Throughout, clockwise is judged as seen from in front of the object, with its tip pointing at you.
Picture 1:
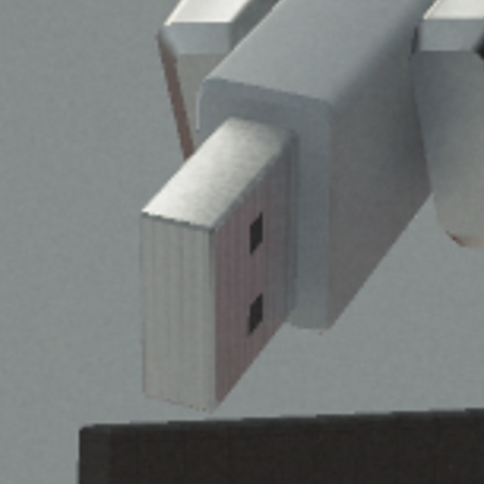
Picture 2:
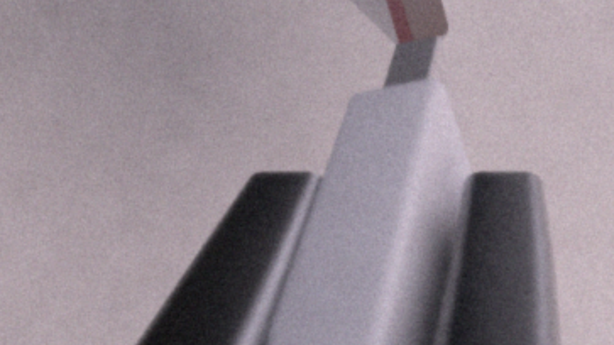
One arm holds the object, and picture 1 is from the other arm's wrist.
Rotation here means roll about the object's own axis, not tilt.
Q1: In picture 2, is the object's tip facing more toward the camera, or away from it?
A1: Away

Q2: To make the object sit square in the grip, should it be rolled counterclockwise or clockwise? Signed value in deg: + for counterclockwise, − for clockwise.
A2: +12

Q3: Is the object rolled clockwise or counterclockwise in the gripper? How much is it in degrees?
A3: 12° clockwise
